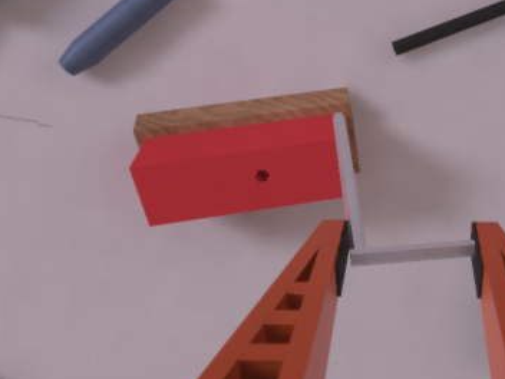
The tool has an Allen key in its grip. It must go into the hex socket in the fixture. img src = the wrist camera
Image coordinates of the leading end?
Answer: (338, 117)
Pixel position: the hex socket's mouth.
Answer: (262, 176)
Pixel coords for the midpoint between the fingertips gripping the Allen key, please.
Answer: (409, 235)
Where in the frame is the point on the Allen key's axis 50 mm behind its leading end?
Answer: (354, 222)
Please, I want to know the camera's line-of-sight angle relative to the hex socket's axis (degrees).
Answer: 25°
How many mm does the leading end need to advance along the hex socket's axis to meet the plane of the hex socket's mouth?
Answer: 6 mm
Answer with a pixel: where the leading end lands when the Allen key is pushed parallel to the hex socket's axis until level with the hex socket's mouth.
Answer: (337, 109)
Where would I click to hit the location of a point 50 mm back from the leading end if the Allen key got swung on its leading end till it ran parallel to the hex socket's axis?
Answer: (355, 205)
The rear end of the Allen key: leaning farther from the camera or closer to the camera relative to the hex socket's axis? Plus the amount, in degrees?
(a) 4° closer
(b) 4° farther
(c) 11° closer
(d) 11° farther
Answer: b
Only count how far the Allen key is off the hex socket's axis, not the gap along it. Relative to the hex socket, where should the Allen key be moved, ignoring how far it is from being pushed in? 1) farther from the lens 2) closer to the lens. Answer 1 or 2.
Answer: 1
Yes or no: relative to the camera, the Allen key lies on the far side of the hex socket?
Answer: No
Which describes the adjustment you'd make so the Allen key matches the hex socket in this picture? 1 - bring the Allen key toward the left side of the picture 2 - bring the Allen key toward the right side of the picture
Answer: 1
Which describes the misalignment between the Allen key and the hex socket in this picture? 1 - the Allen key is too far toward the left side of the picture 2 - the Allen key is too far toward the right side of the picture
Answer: 2
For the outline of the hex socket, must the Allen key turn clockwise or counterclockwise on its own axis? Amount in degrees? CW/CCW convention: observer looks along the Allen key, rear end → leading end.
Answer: Can't tell exactly from this view: probably between 17° clockwise and 16° counterclockwise. I'd look again from closer, or from another side.
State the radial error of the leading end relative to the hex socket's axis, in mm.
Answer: 29 mm
